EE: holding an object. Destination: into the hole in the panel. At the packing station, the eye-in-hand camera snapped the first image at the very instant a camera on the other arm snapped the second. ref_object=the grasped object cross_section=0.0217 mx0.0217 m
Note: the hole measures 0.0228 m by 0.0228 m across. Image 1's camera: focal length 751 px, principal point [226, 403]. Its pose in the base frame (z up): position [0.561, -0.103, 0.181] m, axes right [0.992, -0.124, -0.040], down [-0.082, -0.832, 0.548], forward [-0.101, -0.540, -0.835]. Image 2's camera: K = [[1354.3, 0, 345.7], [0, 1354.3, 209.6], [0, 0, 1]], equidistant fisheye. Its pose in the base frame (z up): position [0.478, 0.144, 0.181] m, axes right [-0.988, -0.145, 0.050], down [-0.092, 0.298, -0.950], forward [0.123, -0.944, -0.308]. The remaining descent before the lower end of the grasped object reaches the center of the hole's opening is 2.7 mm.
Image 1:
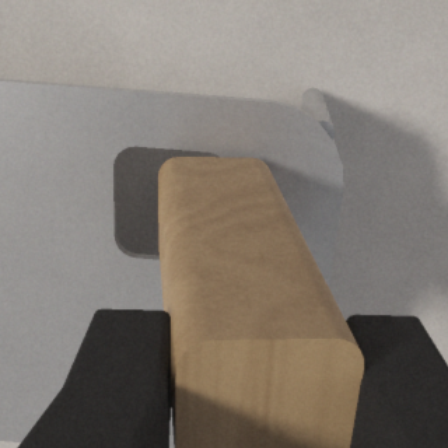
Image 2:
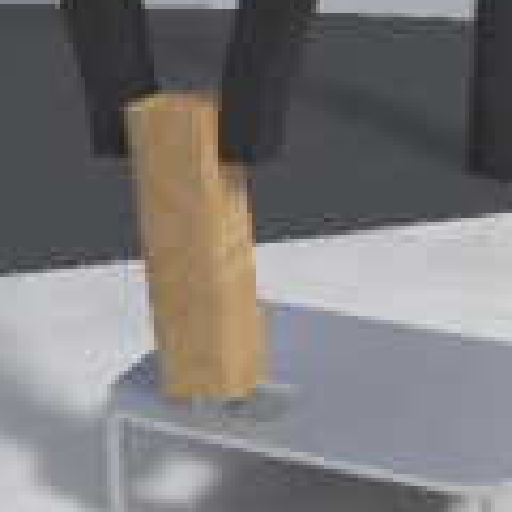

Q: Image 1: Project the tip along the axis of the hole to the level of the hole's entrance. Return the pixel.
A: [214, 208]
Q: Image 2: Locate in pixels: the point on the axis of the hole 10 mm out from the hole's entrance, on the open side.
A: [248, 360]
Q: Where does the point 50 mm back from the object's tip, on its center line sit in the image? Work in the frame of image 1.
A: [245, 335]
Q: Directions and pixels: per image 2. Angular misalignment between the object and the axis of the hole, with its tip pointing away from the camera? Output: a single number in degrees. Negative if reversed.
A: -3
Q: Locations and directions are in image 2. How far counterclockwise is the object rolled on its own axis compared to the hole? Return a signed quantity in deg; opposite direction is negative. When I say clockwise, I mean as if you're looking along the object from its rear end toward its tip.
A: 1
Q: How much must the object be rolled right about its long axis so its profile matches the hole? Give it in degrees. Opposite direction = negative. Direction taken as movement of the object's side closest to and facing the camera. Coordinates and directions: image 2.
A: -1
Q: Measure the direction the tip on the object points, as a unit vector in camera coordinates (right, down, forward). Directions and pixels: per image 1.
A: [-0.10, -0.56, 0.82]
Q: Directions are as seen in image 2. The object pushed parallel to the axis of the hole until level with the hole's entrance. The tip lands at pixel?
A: [214, 391]
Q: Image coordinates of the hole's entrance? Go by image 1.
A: [170, 207]
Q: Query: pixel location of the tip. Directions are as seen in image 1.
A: [213, 213]
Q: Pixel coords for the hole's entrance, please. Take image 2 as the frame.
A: [247, 397]
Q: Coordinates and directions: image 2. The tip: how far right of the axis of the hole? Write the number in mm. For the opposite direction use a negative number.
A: -8.3
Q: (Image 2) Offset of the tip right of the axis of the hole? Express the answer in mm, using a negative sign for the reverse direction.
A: -8.3
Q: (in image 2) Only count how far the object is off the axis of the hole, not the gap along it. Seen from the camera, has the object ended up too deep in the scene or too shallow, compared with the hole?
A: Too deep
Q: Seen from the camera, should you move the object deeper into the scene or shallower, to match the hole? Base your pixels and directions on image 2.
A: Shallower
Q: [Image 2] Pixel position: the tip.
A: [214, 381]
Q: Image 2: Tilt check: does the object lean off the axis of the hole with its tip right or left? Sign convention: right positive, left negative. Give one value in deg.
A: 8
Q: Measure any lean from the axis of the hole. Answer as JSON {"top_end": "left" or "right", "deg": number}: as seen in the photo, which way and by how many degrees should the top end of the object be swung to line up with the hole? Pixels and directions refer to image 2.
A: {"top_end": "right", "deg": 8}
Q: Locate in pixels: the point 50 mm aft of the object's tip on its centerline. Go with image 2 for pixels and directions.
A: [190, 185]
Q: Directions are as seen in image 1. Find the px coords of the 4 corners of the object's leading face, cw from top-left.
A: [157, 156], [272, 157], [264, 264], [158, 264]
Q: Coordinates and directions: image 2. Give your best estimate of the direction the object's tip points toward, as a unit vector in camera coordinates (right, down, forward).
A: [0.09, 0.96, 0.26]
